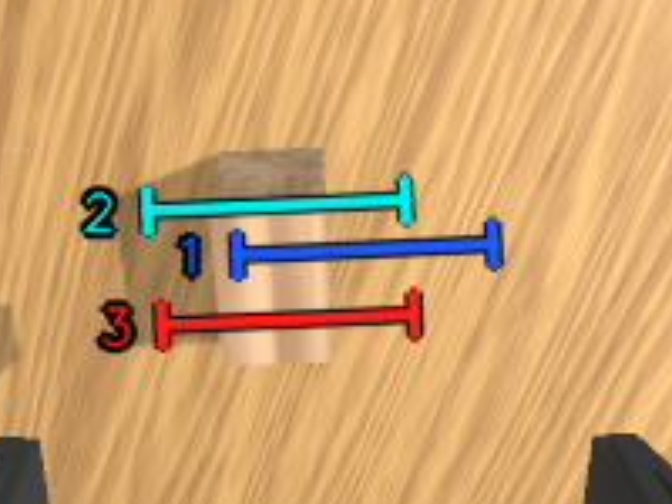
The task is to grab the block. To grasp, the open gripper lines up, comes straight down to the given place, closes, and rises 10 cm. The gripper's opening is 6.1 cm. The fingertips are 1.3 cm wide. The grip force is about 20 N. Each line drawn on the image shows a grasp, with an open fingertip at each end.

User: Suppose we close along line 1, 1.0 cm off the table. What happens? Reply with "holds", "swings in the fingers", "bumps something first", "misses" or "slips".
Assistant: bumps something first
